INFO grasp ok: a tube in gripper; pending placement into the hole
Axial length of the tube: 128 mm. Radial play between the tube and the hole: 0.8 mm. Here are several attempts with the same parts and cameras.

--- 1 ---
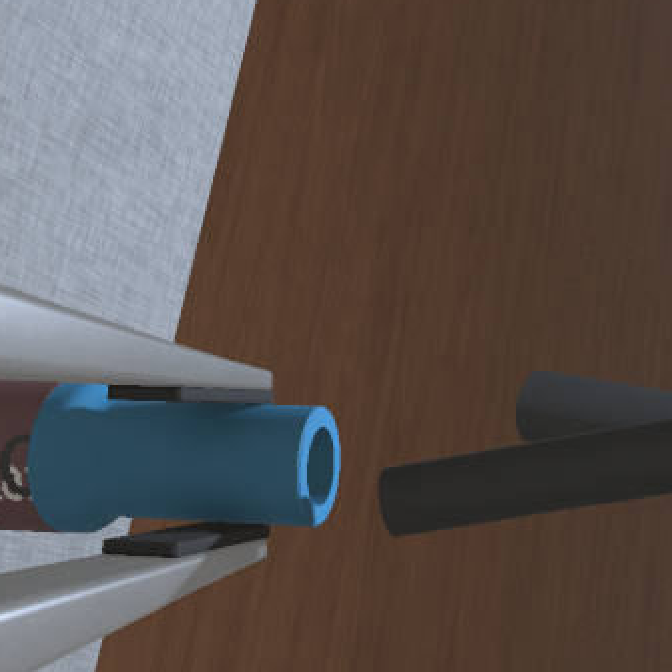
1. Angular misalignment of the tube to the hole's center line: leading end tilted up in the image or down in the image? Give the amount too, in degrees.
down, 12 degrees
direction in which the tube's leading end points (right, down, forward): [-0.97, 0.17, 0.15]

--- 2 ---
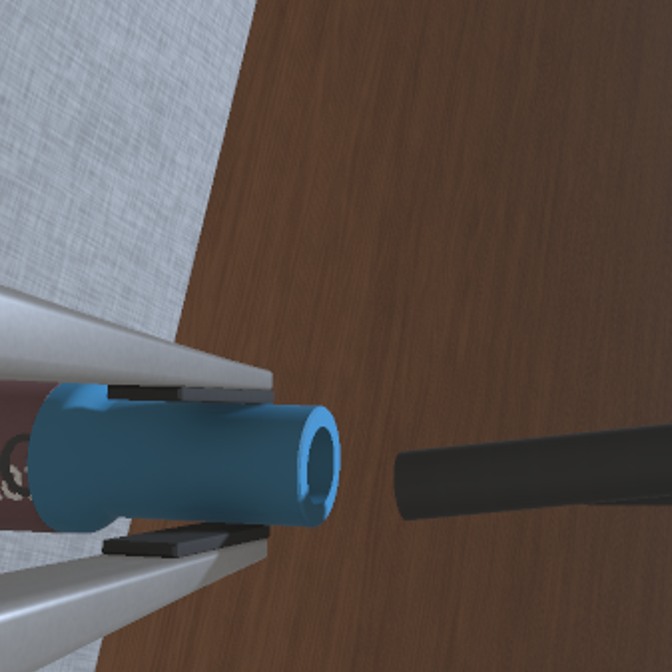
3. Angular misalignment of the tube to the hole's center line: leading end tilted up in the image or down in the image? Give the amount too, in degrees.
down, 8 degrees
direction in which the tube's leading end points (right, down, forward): [-0.98, 0.11, 0.14]

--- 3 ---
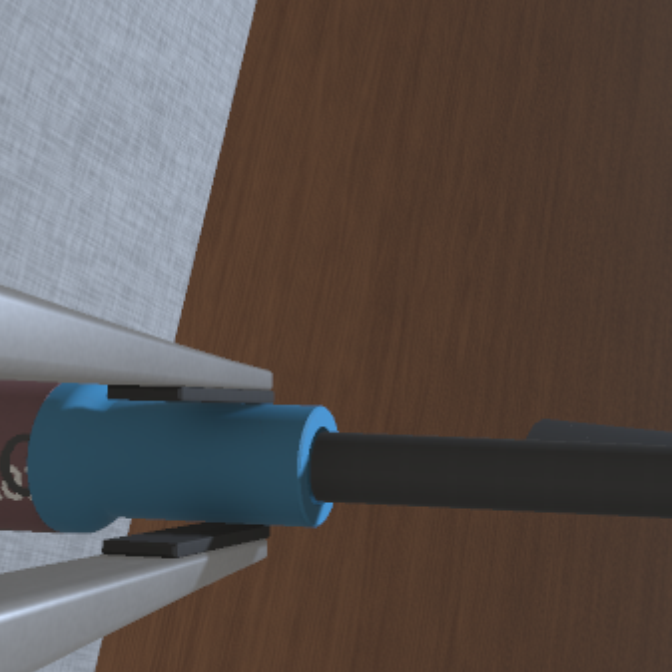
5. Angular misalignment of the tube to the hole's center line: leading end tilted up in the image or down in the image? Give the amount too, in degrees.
0 degrees
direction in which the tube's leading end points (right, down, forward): [-0.99, -0.03, 0.12]

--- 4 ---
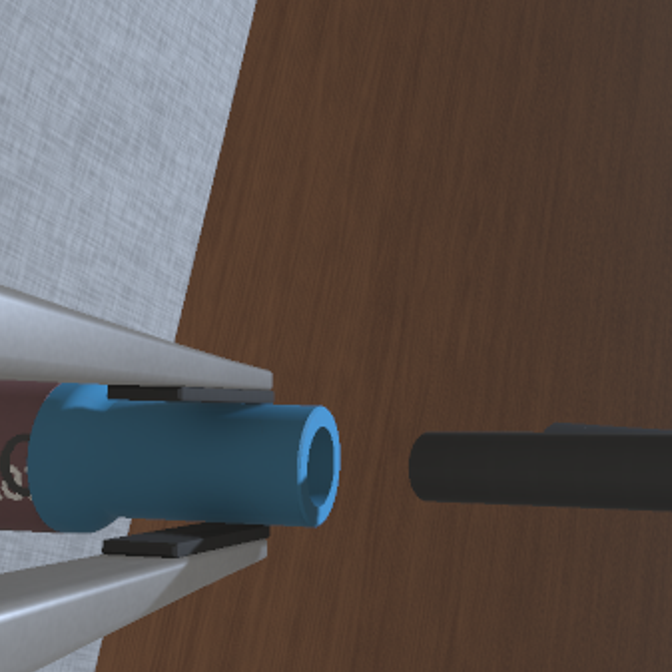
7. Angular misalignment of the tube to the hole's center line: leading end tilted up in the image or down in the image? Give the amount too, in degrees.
down, 1 degree
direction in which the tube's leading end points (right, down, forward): [-0.88, 0.01, 0.47]

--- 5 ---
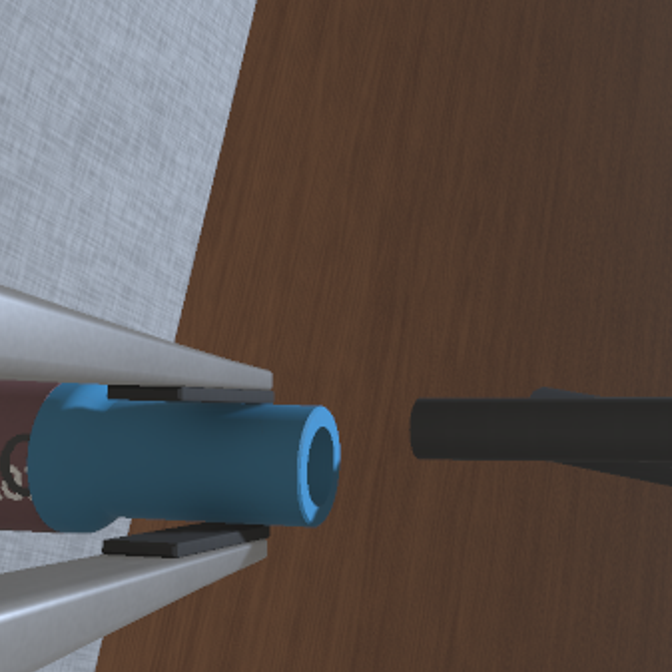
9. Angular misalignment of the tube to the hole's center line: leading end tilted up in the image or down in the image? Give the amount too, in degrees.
down, 2 degrees
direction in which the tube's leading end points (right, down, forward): [-0.97, 0.00, 0.23]

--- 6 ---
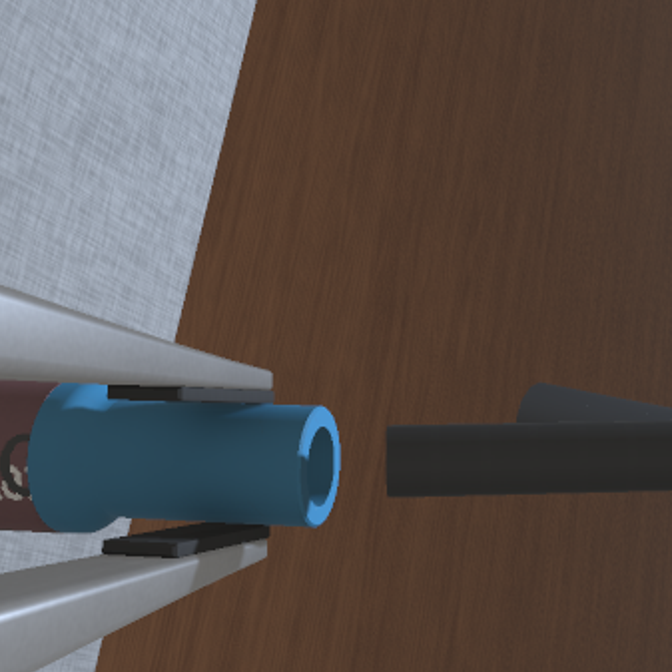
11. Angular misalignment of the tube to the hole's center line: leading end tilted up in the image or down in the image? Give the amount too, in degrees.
down, 4 degrees
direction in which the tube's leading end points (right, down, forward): [-0.99, 0.01, -0.10]

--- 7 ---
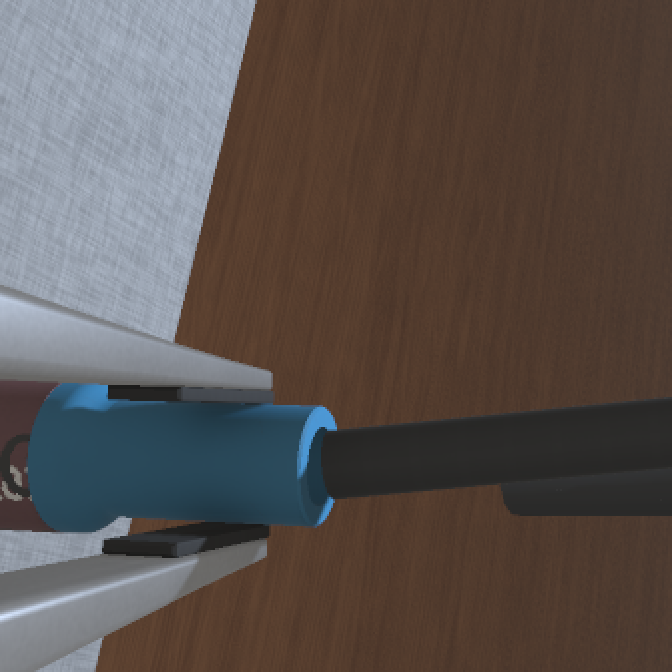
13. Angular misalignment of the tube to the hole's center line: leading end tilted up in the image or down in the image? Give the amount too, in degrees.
down, 8 degrees
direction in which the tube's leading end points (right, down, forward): [-0.99, 0.10, 0.08]

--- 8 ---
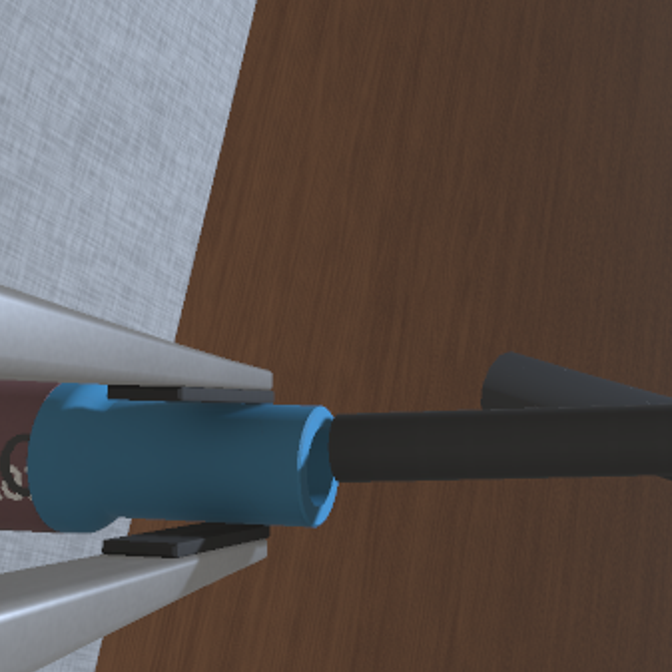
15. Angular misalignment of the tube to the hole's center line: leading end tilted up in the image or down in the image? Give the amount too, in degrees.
down, 4 degrees
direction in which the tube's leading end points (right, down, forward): [-0.99, 0.03, 0.11]
